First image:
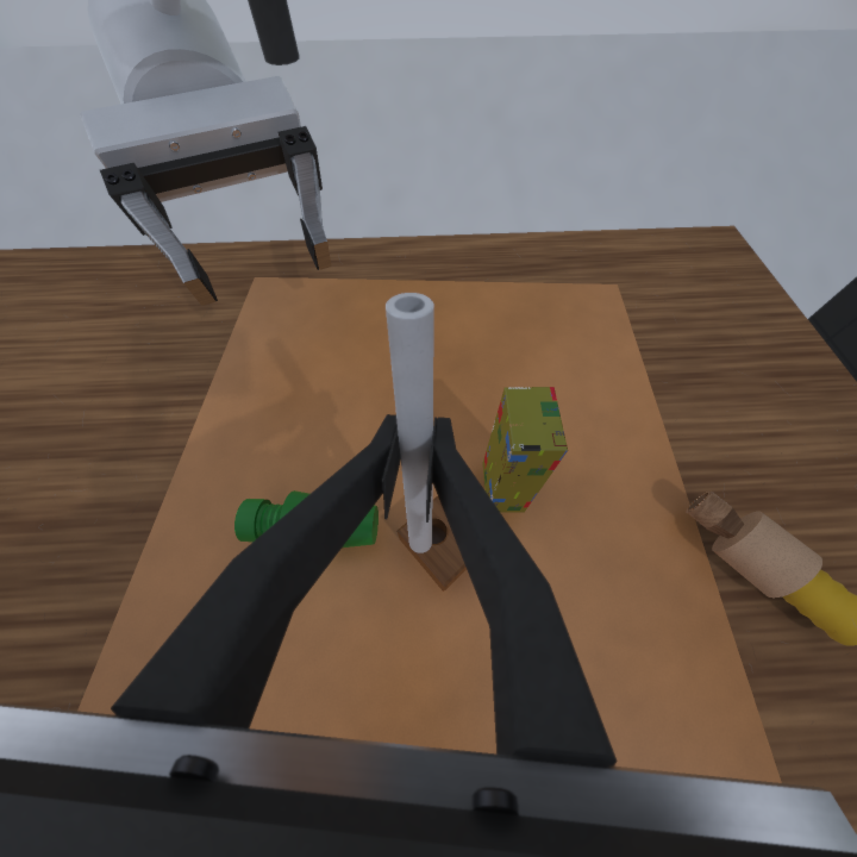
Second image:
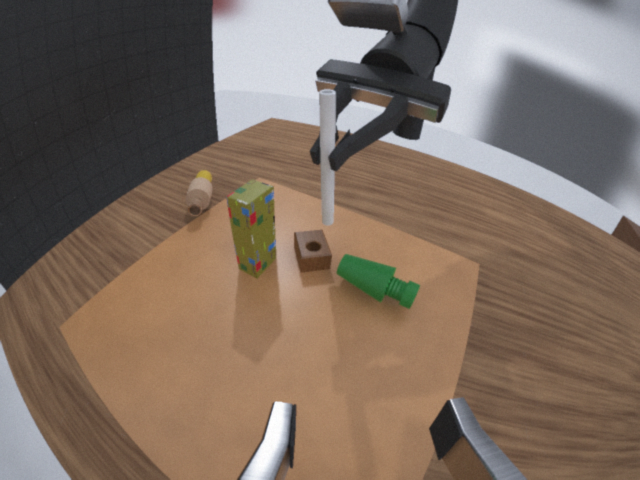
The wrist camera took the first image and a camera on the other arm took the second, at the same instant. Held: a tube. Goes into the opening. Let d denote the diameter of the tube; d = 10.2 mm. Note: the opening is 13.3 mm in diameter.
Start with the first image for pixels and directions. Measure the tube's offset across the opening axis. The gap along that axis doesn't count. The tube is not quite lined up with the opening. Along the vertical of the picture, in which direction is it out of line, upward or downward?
Downward
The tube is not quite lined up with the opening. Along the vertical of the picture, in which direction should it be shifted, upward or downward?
Upward
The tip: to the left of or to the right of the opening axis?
Left
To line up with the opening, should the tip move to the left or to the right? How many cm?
0.65 cm right
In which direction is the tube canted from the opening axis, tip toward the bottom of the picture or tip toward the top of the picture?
Down
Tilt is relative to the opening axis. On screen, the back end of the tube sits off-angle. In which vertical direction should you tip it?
Down
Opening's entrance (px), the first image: (434, 530)
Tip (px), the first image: (420, 541)
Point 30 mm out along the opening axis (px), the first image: (435, 512)
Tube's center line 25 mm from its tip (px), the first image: (419, 514)
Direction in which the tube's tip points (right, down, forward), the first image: [0.00, 0.66, 0.75]
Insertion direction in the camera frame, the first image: [0.00, 0.50, 0.86]
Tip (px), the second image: (327, 221)
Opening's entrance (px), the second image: (313, 245)
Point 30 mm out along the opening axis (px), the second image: (315, 219)
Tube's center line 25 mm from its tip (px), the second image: (327, 200)
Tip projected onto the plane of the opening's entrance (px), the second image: (325, 241)
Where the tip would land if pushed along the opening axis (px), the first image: (421, 553)
